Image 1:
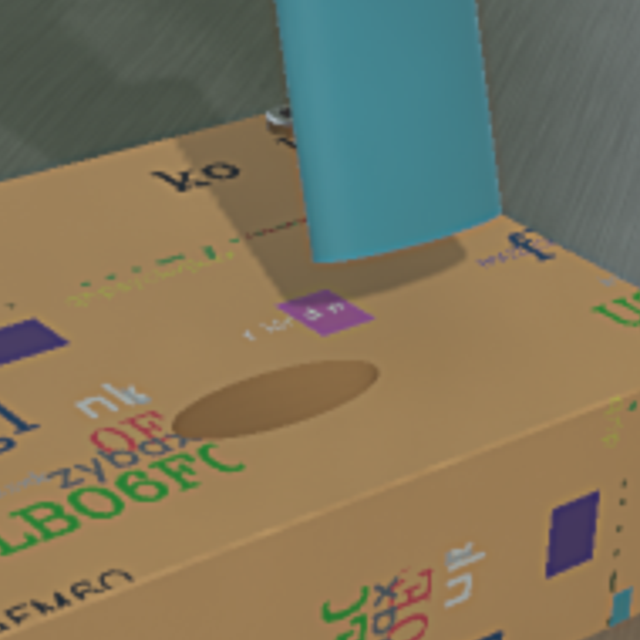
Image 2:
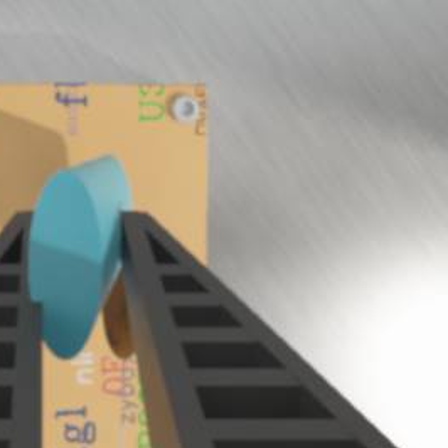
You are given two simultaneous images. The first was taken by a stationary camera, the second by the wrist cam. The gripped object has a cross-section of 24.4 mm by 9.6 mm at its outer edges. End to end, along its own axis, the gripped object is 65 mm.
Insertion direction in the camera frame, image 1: [-0.07, 0.88, 0.46]
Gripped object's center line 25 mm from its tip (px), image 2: [96, 228]

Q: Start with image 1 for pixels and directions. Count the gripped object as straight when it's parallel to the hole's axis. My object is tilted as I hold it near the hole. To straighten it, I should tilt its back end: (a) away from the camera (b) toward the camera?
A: b

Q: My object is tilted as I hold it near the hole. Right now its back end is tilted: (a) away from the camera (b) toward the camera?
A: a
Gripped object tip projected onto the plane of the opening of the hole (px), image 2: [98, 208]

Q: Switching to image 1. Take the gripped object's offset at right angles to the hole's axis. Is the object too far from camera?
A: Yes

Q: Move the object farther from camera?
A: No
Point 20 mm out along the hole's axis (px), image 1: [286, 214]
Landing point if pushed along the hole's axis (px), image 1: [403, 321]

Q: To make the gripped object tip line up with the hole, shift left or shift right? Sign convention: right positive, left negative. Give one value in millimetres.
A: -12.3

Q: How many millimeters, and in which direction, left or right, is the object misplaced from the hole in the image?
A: 12.3 mm, right
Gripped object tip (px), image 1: [409, 235]
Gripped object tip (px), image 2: [108, 213]

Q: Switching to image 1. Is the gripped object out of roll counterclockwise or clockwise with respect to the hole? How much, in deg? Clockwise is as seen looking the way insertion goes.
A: 0°
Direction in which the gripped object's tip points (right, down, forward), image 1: [0.13, 0.96, 0.23]
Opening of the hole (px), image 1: [278, 398]

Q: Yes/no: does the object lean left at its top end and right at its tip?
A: yes
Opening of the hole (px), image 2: [123, 303]

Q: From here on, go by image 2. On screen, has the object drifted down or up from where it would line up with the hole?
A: Up

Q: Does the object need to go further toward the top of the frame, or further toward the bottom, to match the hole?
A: Further toward the bottom
